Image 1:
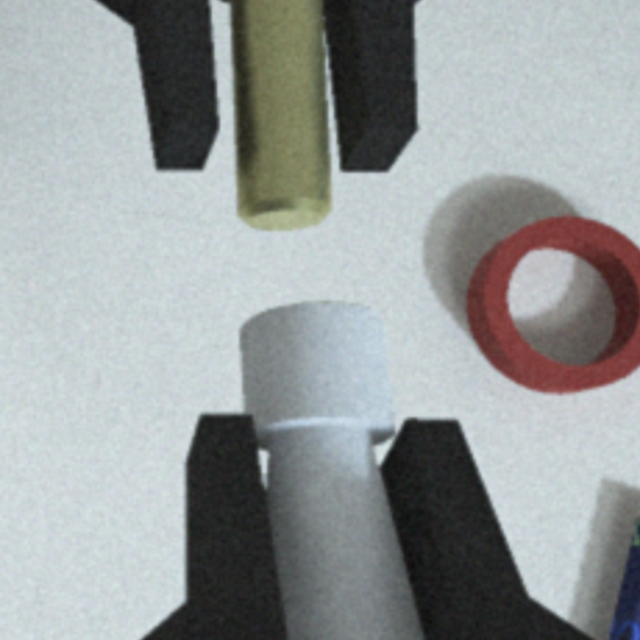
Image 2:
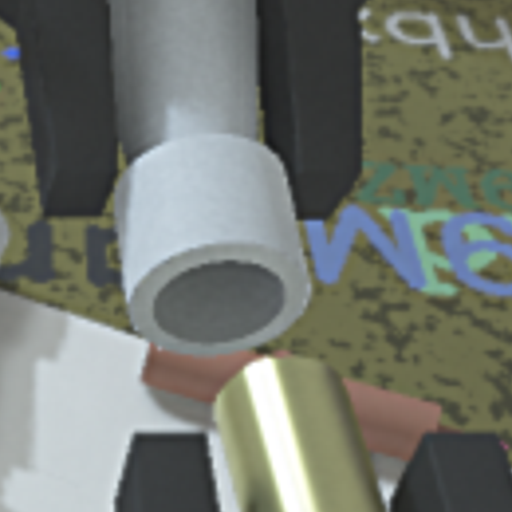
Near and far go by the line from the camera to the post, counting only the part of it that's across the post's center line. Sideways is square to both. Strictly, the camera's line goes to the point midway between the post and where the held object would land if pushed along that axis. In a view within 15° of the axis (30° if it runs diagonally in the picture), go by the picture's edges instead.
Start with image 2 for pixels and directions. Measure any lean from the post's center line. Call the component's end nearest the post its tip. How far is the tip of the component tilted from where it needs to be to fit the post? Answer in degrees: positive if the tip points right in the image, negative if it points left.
-4°

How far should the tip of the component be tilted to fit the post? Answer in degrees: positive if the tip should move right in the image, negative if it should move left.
+4°

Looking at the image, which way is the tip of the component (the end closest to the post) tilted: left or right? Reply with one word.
left

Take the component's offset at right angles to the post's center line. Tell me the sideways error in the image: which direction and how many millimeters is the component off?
Left, 2.7 mm

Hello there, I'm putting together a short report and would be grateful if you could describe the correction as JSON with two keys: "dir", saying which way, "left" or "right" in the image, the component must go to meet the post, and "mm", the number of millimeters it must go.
{"dir": "right", "mm": 2.7}

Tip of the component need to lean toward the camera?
Yes

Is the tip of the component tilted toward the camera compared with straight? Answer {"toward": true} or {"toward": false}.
{"toward": false}

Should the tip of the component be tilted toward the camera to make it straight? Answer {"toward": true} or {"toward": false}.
{"toward": true}
